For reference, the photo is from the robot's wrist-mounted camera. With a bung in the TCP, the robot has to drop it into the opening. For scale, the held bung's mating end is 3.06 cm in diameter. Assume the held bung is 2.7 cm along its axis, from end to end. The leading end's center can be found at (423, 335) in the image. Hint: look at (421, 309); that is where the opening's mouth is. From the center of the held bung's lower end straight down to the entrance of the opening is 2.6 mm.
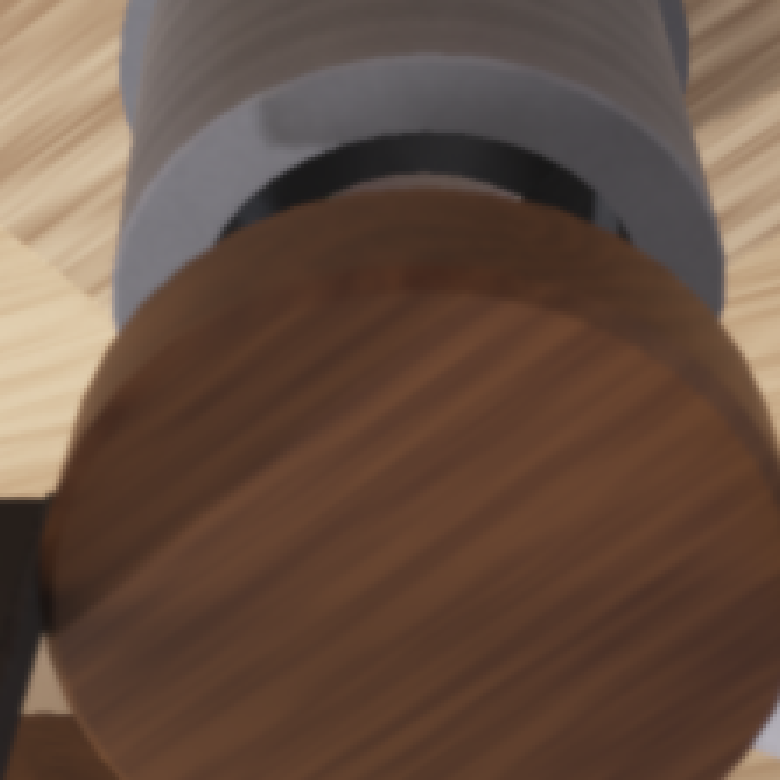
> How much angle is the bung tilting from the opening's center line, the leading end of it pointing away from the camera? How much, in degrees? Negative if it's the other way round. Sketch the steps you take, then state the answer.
If it were straight, the bung would be seen about 44° from end-on
It's seen about 33° from end-on
Its rear end leans 44 - 33 = 11° towards the camera, so its leading end points away from the camera
So: 11
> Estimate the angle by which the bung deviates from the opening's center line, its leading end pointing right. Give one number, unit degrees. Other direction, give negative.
2
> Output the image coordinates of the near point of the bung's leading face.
(414, 174)
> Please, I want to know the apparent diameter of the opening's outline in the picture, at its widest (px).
445 px
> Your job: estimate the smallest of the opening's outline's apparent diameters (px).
334 px
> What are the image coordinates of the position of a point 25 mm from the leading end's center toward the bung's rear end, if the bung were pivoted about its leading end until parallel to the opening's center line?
(443, 648)
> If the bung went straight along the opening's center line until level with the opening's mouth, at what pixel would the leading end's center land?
(421, 309)
